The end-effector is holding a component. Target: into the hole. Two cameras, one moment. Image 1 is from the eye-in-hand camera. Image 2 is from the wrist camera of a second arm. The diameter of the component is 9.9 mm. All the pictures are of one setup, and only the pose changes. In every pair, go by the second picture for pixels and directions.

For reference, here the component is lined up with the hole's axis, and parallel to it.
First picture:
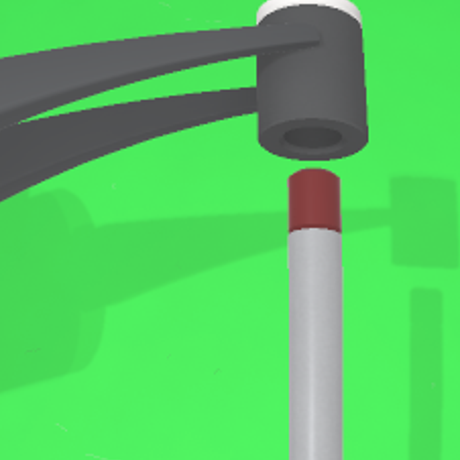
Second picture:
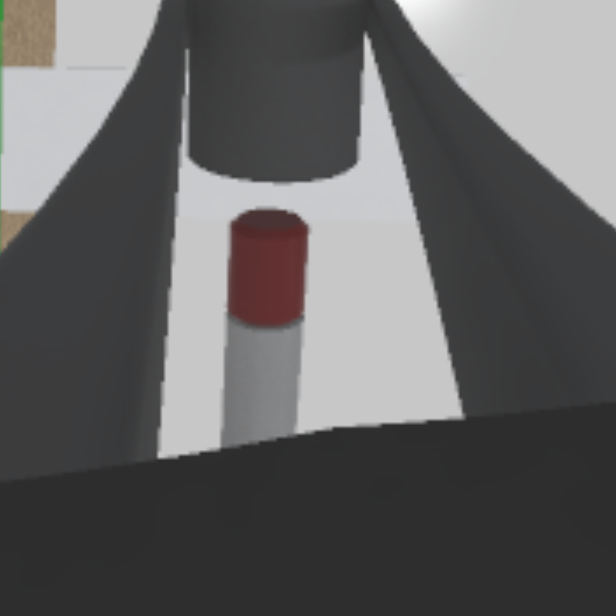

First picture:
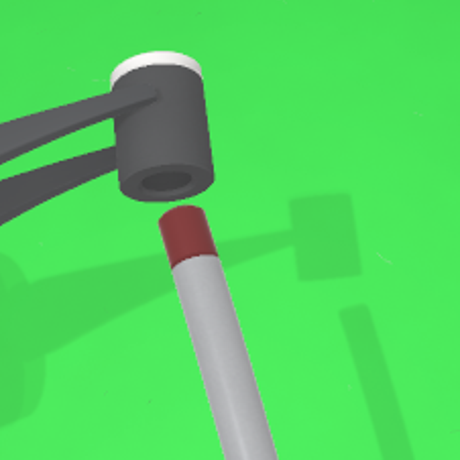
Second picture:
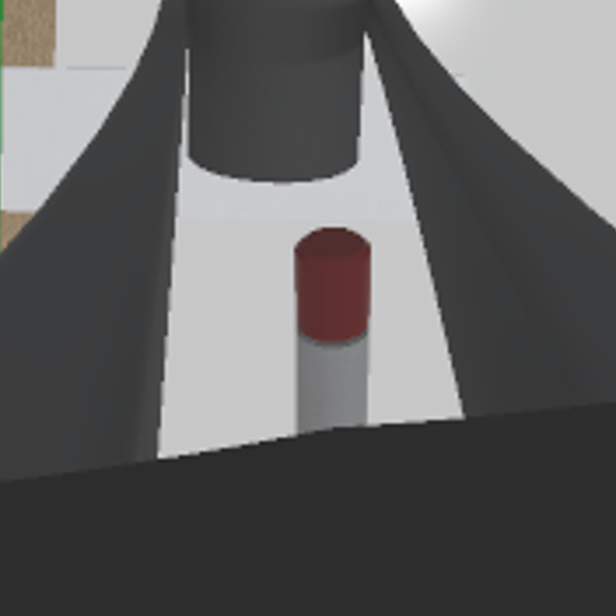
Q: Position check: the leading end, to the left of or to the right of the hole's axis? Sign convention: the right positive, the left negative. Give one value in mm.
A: 8.1
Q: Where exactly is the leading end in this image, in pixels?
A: (333, 242)

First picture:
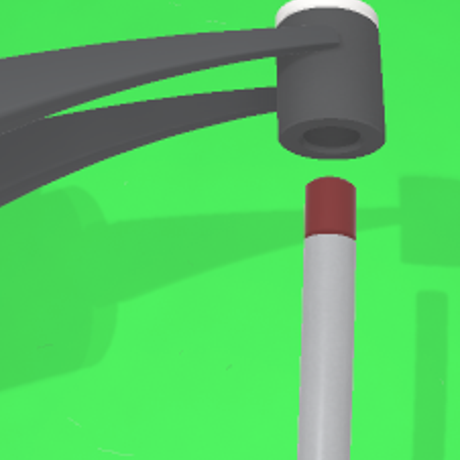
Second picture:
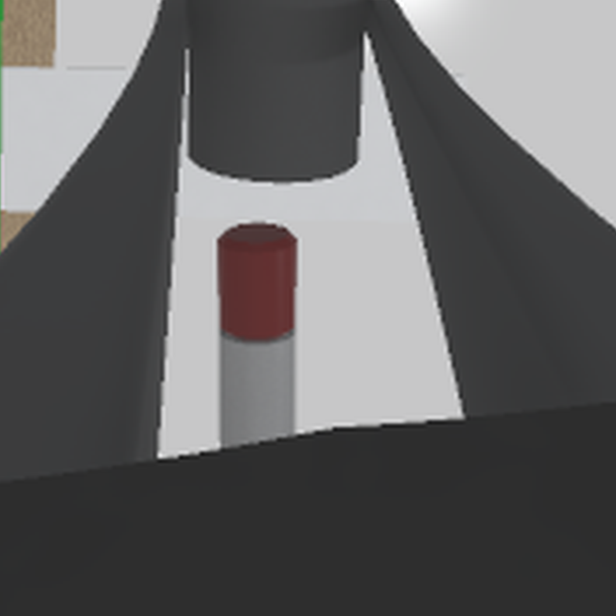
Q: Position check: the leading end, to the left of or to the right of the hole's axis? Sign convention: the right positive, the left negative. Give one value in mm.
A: -1.5
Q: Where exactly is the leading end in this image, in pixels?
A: (256, 232)

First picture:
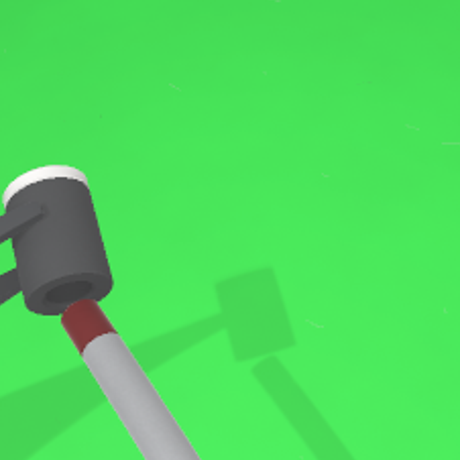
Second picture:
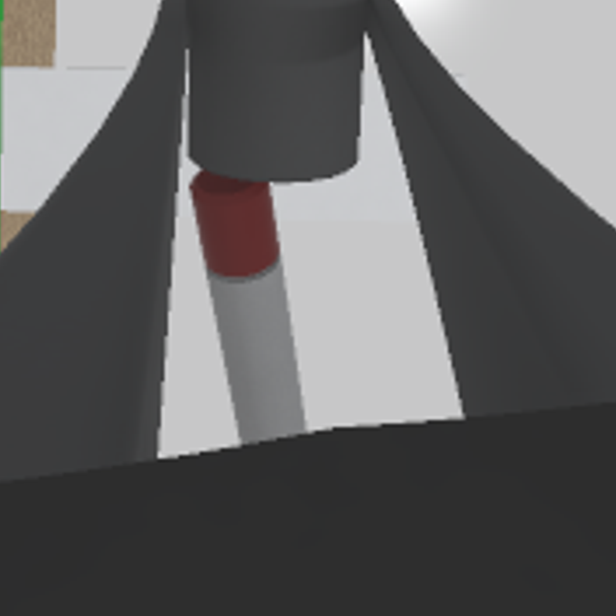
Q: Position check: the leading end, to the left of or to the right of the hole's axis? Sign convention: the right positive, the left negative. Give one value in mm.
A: -5.4
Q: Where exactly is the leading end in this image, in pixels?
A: (227, 175)

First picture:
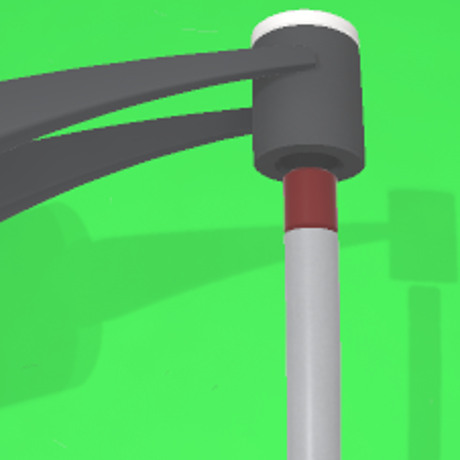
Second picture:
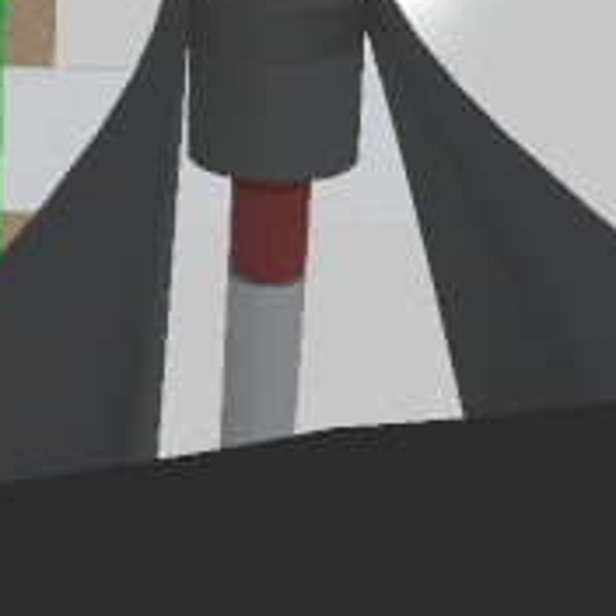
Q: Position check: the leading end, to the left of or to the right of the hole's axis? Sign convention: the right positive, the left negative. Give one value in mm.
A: 0.0
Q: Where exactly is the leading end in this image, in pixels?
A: (271, 173)
